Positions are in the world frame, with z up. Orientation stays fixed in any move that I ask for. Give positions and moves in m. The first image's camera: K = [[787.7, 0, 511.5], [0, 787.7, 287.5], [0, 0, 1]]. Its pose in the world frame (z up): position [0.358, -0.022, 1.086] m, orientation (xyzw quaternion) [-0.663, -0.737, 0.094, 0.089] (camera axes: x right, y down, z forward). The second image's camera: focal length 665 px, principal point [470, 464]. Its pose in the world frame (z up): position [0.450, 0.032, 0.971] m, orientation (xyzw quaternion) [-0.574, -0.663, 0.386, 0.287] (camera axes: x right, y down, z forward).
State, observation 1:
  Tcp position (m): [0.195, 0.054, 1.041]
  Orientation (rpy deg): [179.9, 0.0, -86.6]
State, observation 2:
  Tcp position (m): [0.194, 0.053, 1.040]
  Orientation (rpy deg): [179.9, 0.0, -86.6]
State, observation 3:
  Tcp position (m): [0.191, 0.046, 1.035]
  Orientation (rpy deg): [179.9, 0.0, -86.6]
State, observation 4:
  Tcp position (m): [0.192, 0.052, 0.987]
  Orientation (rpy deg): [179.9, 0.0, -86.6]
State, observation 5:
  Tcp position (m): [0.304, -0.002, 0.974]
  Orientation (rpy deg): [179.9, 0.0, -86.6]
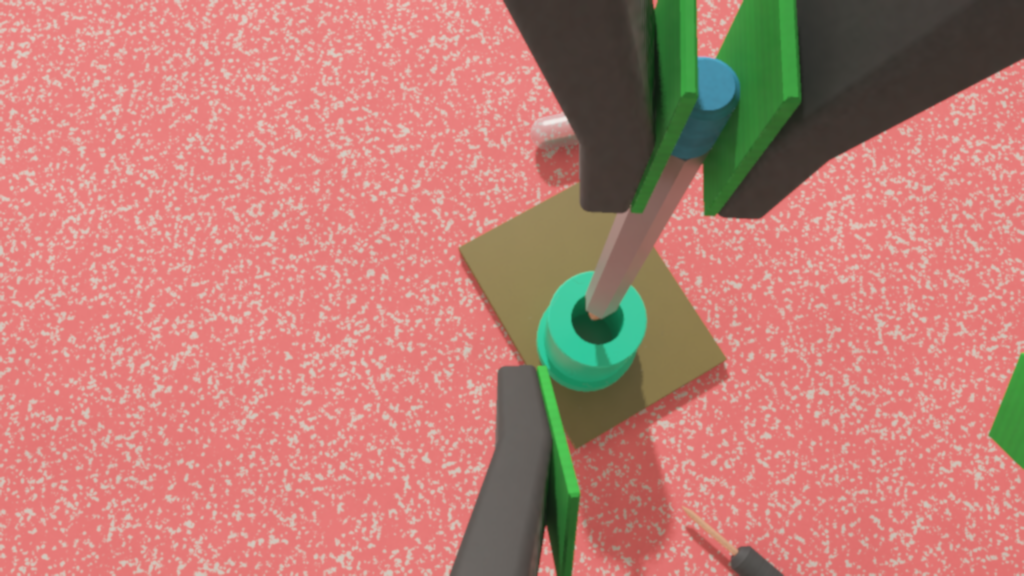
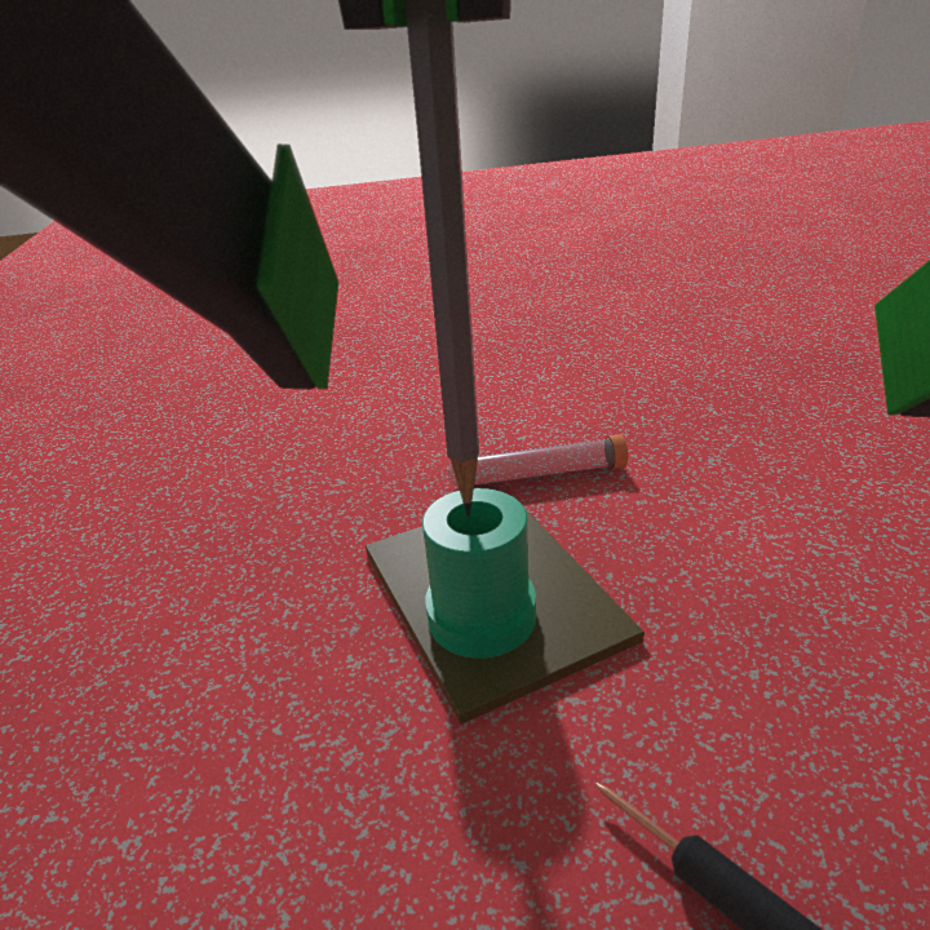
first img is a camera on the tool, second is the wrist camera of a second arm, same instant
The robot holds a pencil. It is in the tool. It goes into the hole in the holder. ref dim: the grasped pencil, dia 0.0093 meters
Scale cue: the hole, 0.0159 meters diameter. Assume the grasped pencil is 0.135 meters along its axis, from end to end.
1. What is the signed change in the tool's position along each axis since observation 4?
[0.112, -0.054, -0.013]
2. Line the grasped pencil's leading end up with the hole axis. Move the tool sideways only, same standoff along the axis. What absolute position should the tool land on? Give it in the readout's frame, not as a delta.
[0.303, 0.000, 0.974]
